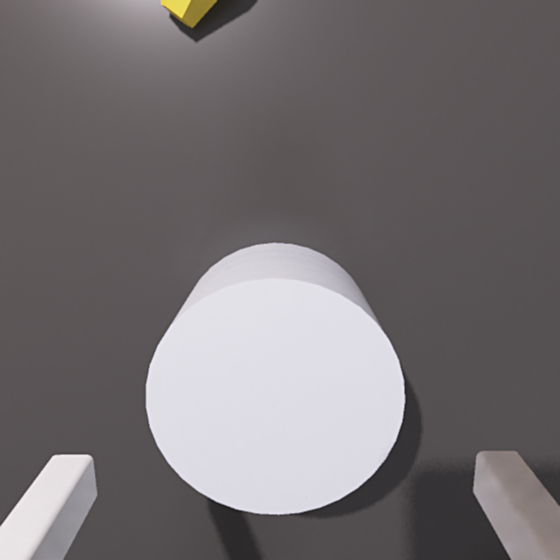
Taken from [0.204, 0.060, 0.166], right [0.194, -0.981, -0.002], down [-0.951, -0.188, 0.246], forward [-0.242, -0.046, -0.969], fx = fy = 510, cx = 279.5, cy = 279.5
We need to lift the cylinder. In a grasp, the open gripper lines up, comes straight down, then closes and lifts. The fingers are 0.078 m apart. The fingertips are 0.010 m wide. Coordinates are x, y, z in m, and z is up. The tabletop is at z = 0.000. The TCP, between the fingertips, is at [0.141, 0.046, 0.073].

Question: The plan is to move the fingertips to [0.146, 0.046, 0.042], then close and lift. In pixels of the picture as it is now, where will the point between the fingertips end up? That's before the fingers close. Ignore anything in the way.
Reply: [288, 385]

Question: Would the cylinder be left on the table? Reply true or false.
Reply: false
